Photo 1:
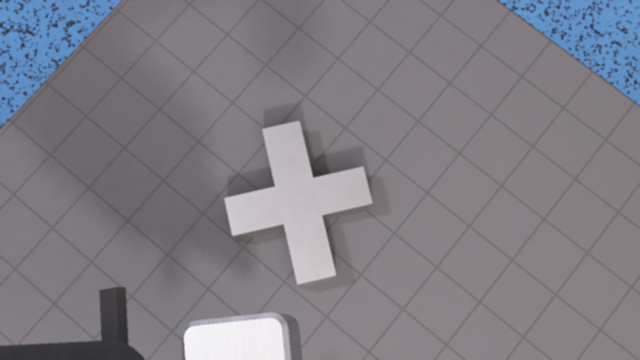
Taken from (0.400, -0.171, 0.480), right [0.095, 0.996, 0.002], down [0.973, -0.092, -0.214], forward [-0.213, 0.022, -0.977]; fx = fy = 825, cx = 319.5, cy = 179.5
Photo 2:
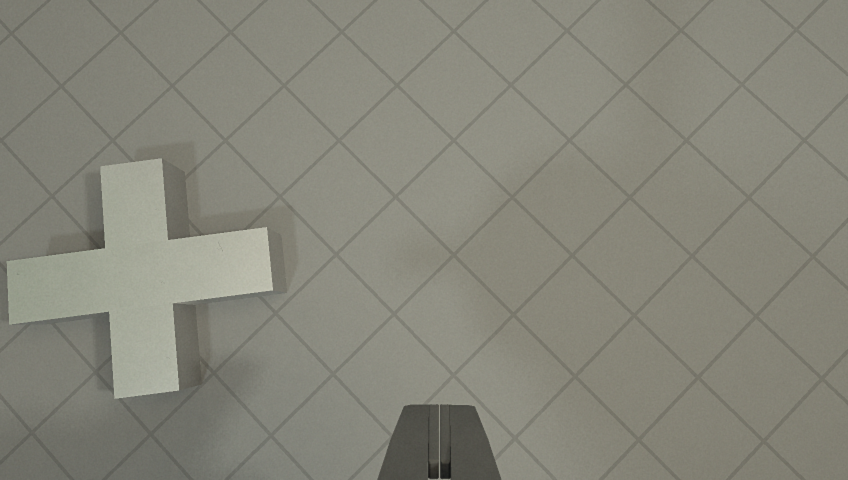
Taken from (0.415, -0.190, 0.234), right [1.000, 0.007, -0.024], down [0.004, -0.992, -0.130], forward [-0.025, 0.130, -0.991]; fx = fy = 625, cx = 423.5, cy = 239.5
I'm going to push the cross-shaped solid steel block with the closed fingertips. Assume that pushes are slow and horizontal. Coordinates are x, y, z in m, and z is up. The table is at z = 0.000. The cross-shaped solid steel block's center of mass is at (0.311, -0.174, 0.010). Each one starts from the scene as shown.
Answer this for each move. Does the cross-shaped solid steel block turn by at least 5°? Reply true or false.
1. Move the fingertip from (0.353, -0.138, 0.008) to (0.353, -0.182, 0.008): true
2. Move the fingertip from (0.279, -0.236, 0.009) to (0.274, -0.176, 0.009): true
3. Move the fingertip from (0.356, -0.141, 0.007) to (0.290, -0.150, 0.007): true
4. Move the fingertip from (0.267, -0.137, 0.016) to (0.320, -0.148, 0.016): true
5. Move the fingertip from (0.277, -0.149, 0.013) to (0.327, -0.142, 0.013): true
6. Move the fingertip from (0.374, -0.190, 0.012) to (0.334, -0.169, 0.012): true
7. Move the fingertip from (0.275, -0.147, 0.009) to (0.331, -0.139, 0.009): true
